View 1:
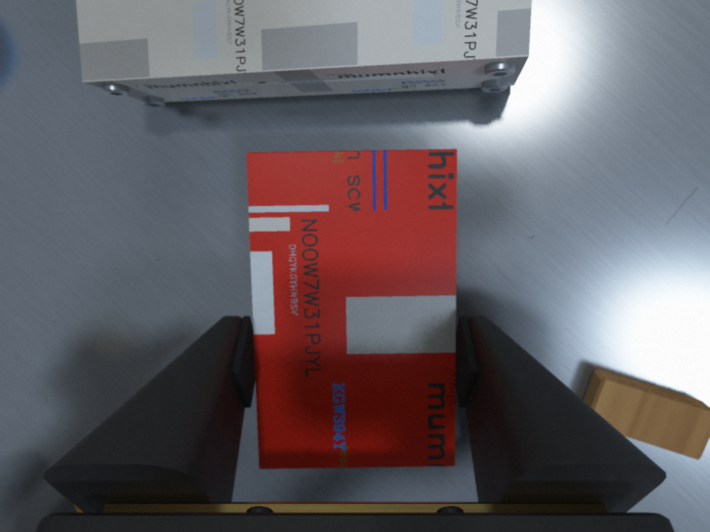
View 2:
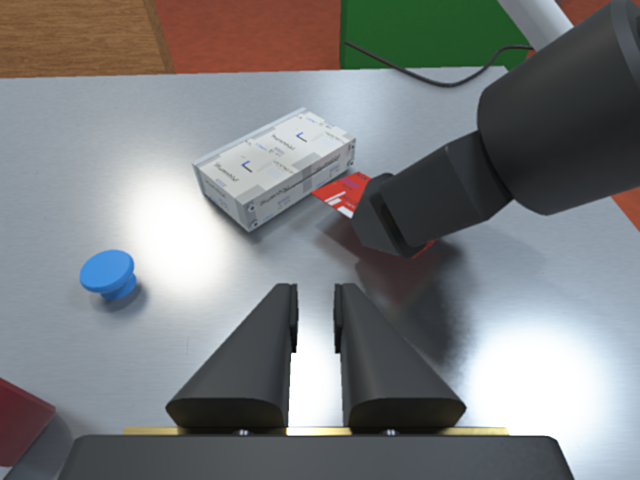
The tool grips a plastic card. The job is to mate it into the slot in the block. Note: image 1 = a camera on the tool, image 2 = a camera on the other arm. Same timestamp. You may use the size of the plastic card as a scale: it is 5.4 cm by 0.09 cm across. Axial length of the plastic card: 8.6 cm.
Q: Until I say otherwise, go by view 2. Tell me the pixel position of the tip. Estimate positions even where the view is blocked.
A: (335, 181)
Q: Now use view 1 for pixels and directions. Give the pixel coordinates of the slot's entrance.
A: (323, 80)
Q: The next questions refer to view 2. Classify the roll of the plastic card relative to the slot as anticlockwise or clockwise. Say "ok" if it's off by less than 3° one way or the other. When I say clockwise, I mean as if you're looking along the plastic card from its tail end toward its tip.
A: Clockwise
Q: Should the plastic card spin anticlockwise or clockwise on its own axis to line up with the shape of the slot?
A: Anticlockwise
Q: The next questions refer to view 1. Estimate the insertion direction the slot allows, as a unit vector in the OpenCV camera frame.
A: [0.00, -0.99, -0.14]
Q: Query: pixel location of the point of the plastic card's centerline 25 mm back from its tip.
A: (353, 247)
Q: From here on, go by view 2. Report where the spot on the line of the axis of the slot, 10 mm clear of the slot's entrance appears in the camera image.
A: (321, 181)
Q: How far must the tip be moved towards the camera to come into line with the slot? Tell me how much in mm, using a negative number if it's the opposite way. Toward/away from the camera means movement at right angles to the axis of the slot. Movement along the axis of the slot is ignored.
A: 5
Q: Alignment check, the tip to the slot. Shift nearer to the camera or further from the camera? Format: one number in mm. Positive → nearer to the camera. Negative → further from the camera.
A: 5
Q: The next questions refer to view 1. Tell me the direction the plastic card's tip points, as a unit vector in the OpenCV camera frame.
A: [-0.02, -0.99, -0.11]
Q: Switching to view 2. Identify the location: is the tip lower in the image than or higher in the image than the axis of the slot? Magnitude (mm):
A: 6 mm higher
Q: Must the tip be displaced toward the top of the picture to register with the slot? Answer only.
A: No
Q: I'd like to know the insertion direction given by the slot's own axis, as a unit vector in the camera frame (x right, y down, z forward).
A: [-0.69, -0.55, 0.47]
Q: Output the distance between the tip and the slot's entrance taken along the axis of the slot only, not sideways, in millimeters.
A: 18
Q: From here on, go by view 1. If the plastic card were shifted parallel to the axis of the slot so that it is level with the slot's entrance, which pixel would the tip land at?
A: (351, 78)
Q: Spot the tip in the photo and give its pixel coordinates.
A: (351, 150)
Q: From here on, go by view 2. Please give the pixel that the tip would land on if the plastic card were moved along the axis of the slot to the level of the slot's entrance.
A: (319, 170)
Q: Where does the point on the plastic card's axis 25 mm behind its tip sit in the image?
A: (361, 196)
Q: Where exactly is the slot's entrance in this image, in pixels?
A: (311, 175)
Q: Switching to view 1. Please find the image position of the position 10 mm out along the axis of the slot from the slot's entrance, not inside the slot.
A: (323, 120)
